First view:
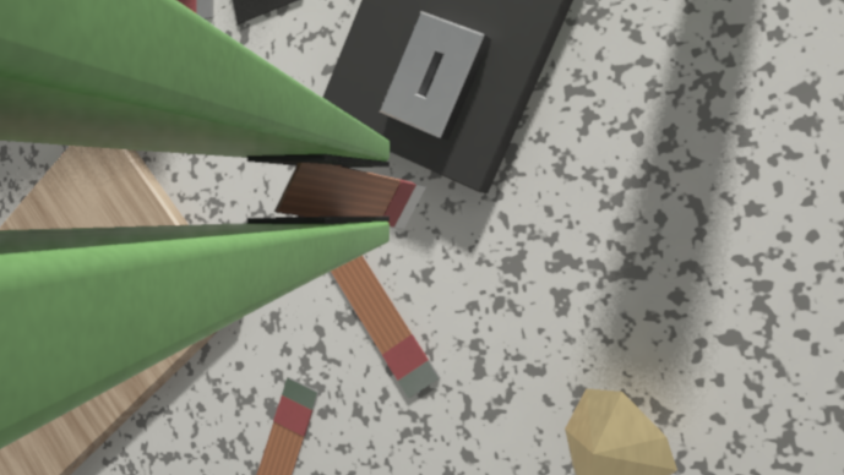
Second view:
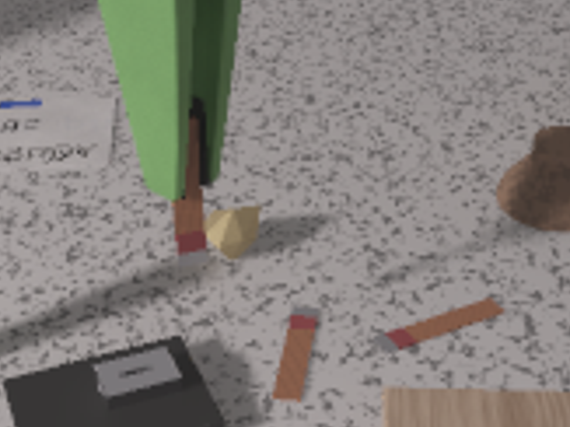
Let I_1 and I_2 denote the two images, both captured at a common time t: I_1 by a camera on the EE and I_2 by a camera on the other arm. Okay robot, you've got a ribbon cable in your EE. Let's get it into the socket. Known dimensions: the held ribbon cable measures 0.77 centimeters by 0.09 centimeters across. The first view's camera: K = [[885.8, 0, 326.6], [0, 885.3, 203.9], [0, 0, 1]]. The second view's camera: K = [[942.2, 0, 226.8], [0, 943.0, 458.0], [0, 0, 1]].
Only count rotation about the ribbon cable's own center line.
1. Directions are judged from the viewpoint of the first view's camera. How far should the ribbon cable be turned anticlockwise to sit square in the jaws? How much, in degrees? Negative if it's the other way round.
28

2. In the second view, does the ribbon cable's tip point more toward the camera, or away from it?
away
